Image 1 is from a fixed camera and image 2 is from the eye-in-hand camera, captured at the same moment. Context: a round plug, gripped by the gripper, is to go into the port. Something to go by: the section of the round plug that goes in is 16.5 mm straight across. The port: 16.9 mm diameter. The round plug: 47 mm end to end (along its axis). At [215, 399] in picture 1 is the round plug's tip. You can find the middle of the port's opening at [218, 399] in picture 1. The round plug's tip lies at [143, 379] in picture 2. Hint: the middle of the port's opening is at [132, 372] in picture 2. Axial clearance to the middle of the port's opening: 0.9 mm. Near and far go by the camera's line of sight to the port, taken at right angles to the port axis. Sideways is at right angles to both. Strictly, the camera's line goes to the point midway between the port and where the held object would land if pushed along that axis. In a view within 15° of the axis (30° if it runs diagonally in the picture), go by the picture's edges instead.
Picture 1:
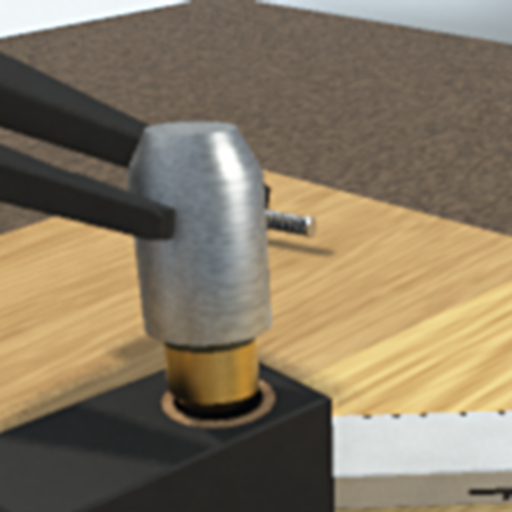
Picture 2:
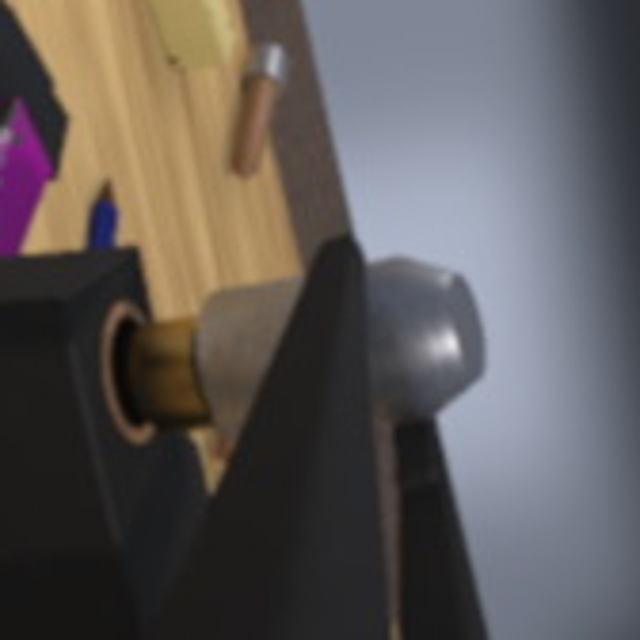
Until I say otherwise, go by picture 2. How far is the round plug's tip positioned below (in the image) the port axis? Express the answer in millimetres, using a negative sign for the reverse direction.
1

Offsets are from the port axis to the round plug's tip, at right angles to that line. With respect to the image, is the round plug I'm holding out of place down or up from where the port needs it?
down

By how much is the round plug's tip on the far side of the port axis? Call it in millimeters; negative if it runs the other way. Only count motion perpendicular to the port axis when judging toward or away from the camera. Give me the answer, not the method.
1

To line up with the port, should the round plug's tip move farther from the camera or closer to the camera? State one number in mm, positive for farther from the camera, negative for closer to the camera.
-1

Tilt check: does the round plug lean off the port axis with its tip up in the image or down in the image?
Down

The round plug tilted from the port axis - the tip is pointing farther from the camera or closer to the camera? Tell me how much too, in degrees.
Farther, 7.0°

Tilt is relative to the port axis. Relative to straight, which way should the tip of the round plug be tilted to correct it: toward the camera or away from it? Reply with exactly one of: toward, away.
toward

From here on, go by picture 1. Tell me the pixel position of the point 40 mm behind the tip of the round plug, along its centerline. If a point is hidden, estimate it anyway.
[195, 171]

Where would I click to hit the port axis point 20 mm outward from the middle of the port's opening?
[209, 297]

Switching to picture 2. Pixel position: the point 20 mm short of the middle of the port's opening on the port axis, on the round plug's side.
[272, 360]

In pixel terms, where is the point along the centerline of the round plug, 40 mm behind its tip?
[418, 336]

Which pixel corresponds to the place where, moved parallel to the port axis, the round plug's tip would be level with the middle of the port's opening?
[137, 380]

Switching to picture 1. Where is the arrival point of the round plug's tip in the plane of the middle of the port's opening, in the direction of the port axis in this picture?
[215, 404]

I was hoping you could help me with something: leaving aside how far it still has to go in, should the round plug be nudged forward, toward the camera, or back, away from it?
back

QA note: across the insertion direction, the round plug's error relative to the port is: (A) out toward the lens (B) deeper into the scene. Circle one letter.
A
